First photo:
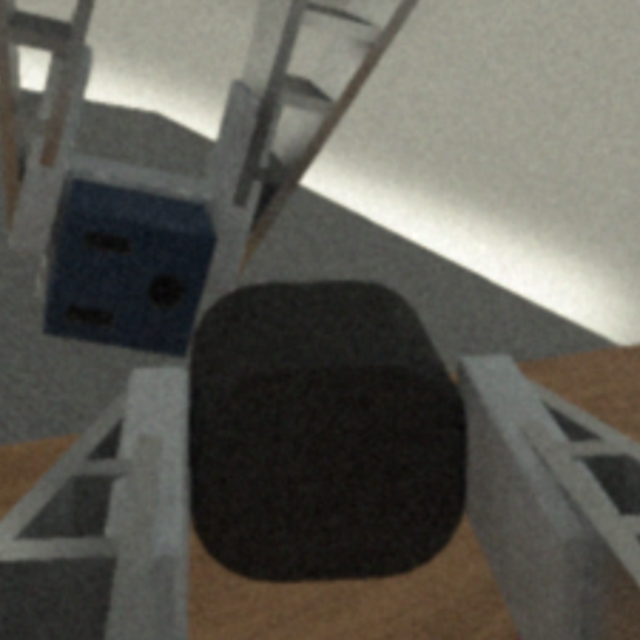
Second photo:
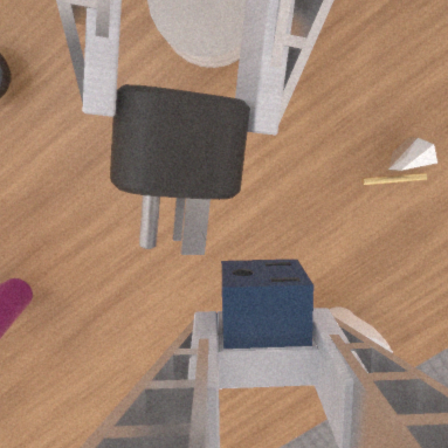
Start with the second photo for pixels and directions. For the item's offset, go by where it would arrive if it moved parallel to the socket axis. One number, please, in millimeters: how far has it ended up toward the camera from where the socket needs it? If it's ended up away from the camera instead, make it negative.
+1 mm
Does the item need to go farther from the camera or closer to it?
Farther from the camera, by 1 mm.
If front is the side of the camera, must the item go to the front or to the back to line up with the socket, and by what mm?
To the back, 1 mm.
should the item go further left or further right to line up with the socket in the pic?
further right
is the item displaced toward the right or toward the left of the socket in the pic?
toward the left
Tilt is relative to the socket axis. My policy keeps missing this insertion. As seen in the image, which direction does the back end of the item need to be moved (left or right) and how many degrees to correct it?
Left, 7 degrees
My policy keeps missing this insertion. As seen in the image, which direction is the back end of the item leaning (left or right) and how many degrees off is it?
Right, 7 degrees
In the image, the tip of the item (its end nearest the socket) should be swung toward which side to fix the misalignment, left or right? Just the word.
right
